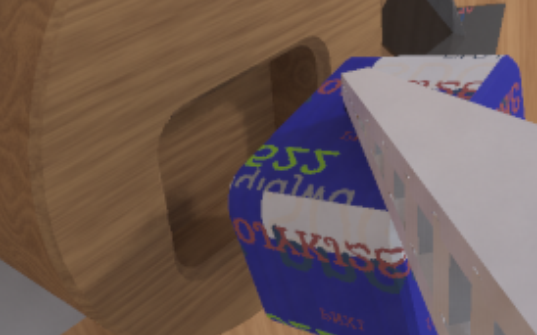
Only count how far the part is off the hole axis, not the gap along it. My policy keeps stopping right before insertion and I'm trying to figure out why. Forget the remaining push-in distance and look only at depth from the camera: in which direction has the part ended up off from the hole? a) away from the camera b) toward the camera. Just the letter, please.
b

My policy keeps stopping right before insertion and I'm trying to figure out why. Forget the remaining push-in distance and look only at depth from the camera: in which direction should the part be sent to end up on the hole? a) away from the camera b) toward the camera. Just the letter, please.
a

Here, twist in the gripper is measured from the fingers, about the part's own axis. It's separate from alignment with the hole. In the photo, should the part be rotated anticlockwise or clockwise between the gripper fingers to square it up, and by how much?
It should be rotated 4.1° clockwise between the fingers.

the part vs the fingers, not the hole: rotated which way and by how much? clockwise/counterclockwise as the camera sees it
counterclockwise, 4.1°

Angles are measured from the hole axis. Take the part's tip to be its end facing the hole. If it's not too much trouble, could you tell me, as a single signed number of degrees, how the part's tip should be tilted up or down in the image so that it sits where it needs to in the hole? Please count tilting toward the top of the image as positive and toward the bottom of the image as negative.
+7.6°

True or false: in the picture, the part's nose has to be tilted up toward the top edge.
True

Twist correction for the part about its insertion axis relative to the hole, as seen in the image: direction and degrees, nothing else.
clockwise 8.5°

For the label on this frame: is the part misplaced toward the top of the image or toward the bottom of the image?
Bottom

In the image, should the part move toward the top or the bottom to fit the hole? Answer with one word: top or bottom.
top
